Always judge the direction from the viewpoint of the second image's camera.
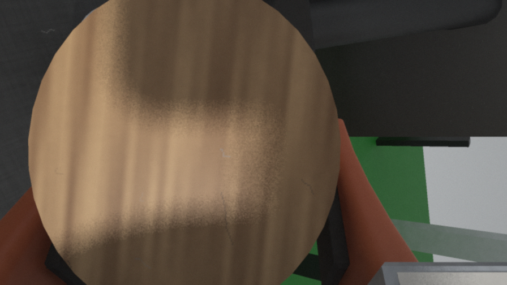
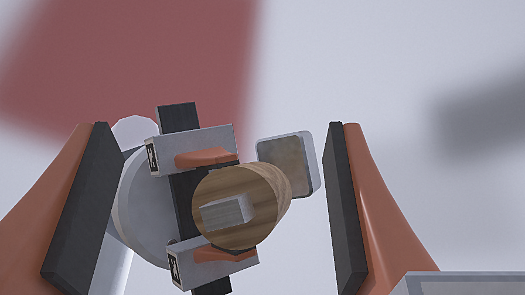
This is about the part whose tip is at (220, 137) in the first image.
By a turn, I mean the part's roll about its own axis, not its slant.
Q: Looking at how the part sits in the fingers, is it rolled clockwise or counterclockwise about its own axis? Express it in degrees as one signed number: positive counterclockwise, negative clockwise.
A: 6
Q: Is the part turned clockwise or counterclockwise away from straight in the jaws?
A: Counterclockwise
